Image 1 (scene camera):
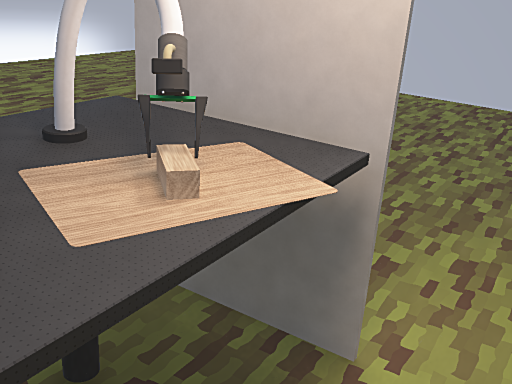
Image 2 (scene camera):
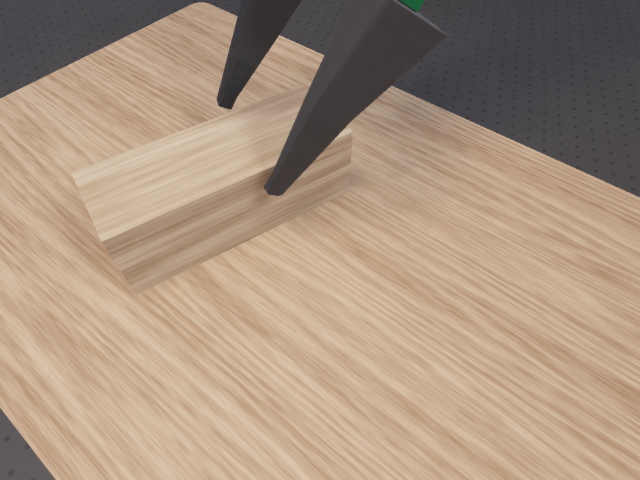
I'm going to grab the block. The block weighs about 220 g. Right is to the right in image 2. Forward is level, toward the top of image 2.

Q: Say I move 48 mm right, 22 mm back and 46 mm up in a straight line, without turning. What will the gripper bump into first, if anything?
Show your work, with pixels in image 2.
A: Path of the gripper's tip: (245, 145) to (331, 100)
Height above the table: 41 mm to 87 mm
Nothing is in the way.
Answer: Nothing
